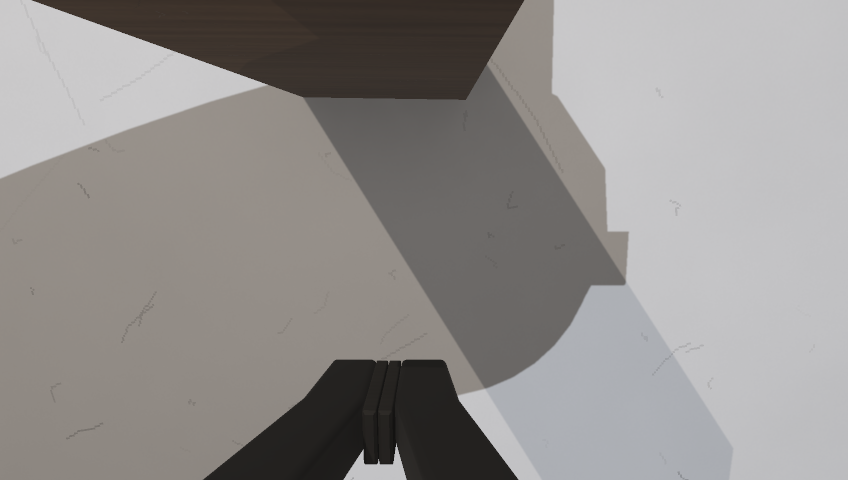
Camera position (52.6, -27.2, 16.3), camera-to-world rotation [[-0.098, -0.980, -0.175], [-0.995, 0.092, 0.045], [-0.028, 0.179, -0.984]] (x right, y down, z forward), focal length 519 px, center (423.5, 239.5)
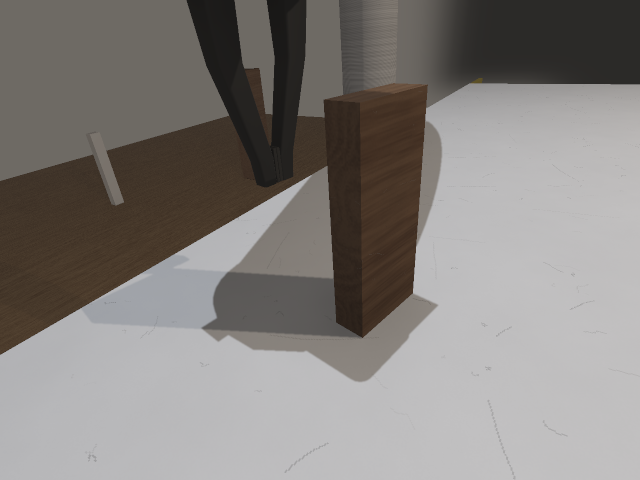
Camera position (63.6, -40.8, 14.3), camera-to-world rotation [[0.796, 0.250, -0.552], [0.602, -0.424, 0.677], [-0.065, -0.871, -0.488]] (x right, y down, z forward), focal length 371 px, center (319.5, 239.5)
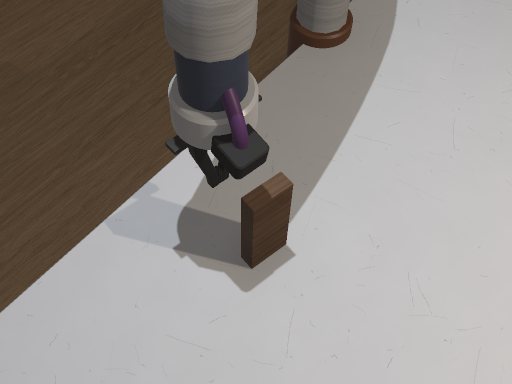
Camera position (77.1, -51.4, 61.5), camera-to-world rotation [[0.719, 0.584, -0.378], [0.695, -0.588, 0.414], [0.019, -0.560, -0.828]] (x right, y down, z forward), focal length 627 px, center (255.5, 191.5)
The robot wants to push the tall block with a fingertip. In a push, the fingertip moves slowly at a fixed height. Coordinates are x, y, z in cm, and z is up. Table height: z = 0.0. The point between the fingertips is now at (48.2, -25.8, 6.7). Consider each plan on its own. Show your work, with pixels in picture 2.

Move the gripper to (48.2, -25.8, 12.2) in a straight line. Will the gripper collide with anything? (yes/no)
Path of the gripper's tip: (275, 180) to (262, 81)
Height above the table: 6.7 cm to 12.2 cm
Nothing is in the way.
Answer: no

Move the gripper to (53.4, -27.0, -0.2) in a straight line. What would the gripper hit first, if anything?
Path of the gripper's tip: (275, 180) to (339, 311)
Height above the table: 6.7 cm to -0.2 cm
After 5.9 cm, the body of the gripper hits the tall block at (323, 101).
Answer: The tall block

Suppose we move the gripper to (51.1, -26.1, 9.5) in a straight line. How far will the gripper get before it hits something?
Path of the gripper's tip: (275, 180) to (306, 140)
Height above the table: 6.7 cm to 9.5 cm
Nothing is in the way.
Answer: All the way
